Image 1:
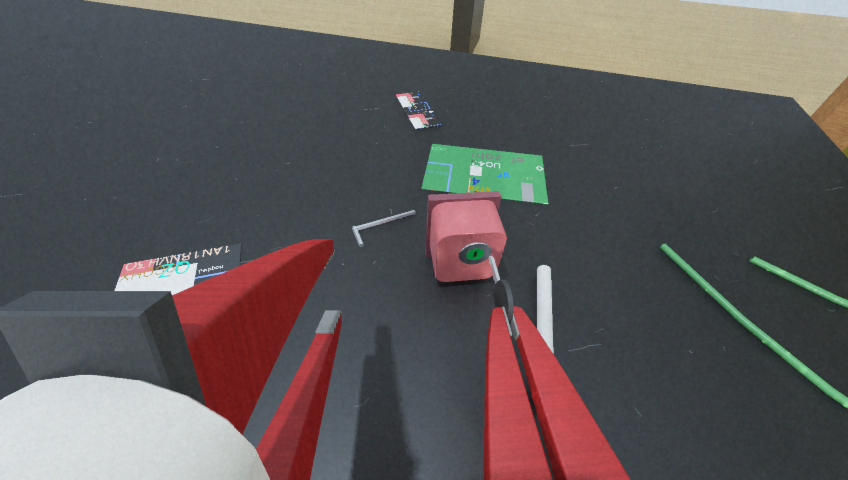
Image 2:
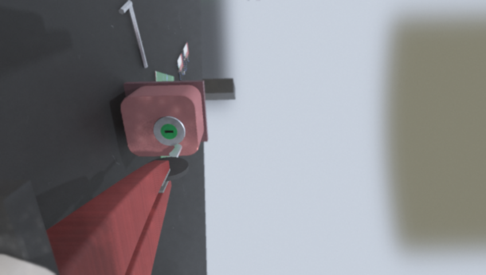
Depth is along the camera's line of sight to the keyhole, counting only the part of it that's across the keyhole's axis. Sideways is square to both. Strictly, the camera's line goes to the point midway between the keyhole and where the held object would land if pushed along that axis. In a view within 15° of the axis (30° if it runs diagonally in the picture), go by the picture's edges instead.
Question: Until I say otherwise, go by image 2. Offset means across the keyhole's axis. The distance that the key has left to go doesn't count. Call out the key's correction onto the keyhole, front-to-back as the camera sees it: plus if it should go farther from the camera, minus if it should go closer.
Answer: -2 mm

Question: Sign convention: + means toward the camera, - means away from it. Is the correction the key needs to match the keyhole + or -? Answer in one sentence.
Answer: The correction is +.

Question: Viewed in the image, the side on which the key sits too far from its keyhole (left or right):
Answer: Right

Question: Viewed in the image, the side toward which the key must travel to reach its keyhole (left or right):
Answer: Left

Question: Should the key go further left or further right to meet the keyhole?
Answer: left
